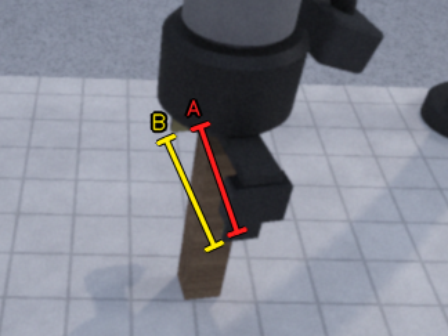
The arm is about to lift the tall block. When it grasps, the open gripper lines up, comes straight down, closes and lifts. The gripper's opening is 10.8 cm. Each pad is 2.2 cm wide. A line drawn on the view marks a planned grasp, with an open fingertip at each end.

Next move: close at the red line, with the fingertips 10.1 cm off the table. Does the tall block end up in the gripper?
Yes
